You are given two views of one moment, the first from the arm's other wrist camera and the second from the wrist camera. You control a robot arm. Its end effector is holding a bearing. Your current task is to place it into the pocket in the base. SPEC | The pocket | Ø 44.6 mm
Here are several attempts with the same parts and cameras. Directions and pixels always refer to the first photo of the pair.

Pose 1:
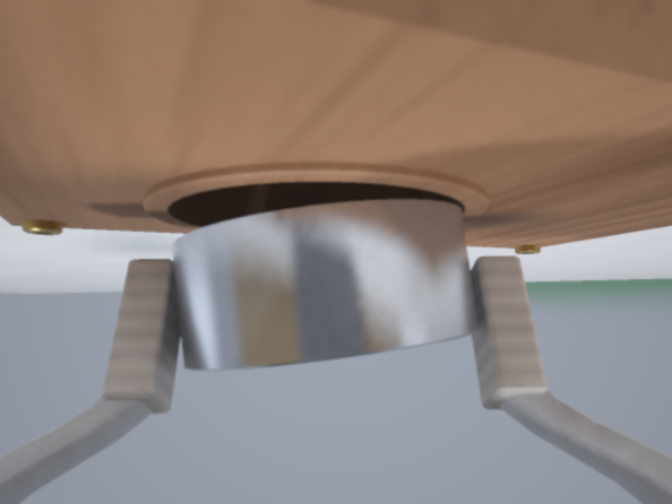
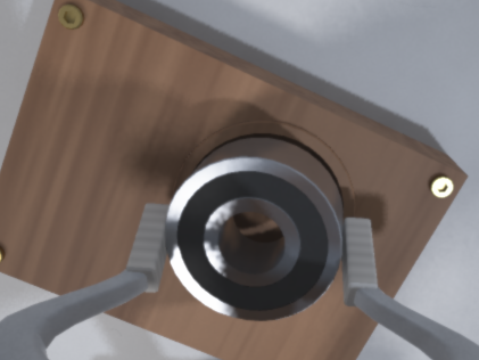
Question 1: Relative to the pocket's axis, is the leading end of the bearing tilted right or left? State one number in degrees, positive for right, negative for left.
-7
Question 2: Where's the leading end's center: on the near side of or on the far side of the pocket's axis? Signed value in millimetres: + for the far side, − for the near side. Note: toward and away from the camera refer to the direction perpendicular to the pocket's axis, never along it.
-0.1
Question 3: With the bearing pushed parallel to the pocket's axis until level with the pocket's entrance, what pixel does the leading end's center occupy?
(318, 216)
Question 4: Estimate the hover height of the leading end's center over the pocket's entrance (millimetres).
2.7

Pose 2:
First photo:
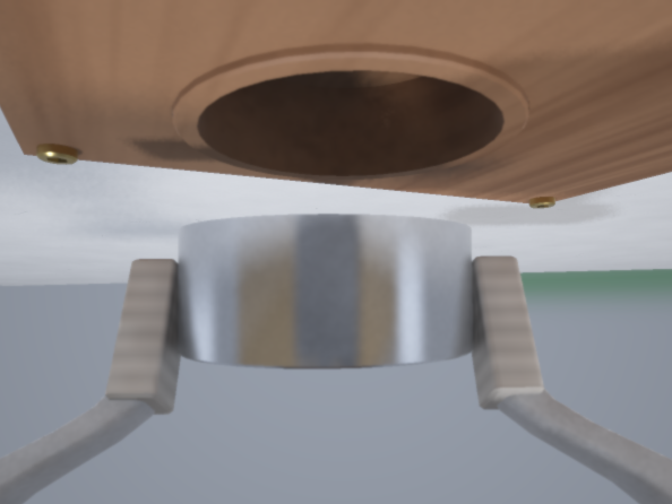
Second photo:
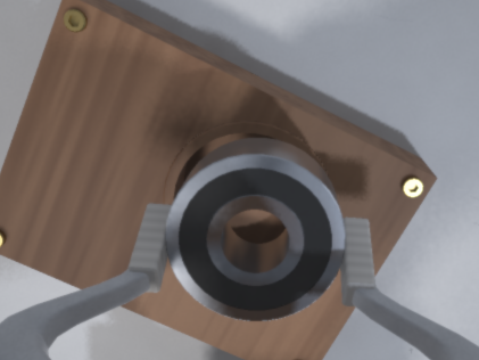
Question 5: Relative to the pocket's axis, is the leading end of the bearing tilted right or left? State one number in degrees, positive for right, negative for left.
0
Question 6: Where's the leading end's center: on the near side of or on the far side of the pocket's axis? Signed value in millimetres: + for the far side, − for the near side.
2.9
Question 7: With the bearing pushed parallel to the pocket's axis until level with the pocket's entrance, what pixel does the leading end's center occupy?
(325, 144)
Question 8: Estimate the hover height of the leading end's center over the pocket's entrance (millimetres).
14.1

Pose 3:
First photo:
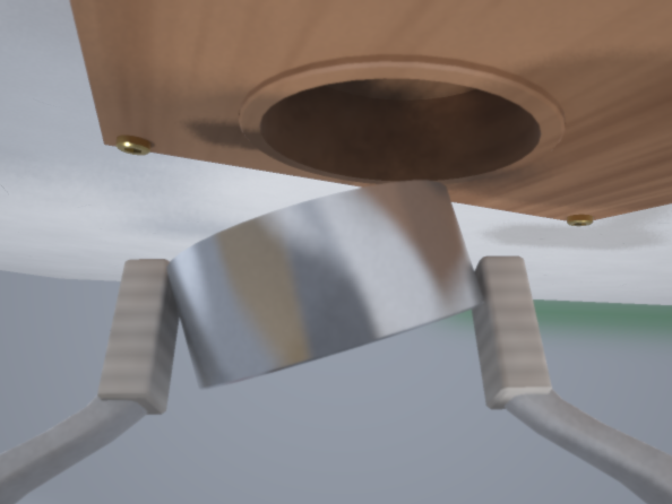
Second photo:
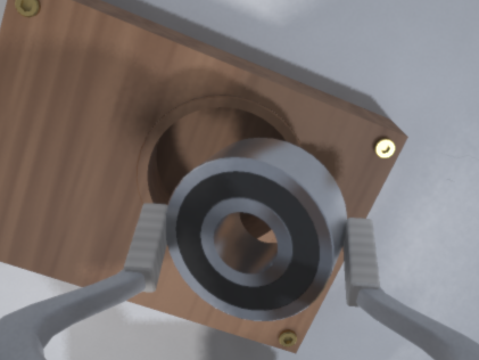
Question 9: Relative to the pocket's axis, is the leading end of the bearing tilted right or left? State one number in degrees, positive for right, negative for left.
-21
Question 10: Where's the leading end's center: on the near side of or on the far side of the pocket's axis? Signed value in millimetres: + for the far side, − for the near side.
-3.3
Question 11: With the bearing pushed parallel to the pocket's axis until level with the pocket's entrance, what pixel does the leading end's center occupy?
(317, 130)
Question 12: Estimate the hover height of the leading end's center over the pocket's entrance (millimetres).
16.9
